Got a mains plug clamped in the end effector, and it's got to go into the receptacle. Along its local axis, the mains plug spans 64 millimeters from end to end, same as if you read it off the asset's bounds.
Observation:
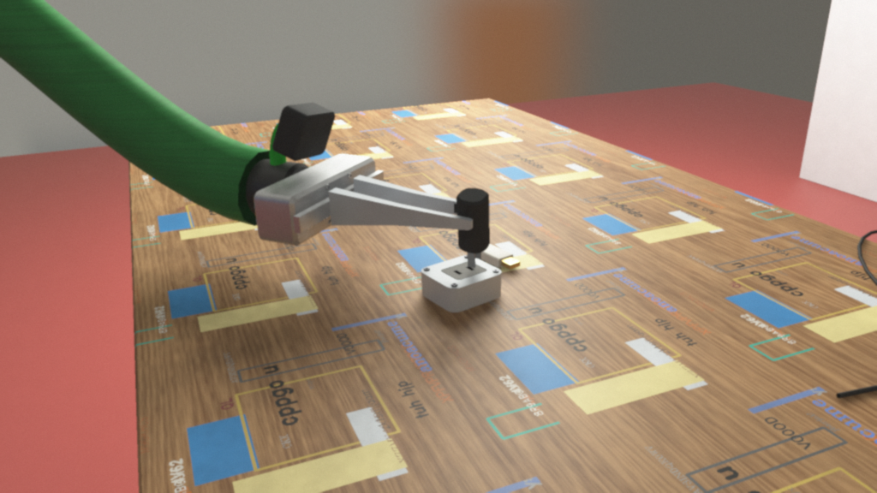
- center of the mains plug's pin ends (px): [474, 262]
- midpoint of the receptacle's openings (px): [464, 270]
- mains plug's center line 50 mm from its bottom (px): [473, 210]
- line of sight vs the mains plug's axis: 54°
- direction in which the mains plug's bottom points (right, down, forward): [0.05, 0.82, 0.57]
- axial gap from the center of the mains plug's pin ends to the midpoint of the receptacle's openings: 0.0055 m
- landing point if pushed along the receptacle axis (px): [474, 268]
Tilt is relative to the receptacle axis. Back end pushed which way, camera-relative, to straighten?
Away from the camera.
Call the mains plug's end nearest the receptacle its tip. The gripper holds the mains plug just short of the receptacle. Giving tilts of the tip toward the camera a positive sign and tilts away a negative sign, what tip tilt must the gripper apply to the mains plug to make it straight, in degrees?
+12°
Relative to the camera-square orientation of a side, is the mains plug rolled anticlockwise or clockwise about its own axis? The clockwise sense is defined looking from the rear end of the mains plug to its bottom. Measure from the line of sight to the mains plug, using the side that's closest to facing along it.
clockwise
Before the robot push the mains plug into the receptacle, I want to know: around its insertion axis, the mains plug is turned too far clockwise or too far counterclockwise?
Too far counterclockwise
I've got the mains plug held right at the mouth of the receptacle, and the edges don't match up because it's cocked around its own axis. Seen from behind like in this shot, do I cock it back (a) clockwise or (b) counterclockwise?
a
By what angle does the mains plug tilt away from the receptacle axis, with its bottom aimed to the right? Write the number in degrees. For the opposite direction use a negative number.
1
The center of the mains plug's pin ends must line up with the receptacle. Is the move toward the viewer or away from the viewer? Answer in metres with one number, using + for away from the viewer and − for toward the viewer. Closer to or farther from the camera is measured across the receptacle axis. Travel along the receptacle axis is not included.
-0.0027
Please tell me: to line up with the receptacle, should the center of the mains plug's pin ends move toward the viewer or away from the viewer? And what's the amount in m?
toward, 0.0027 m
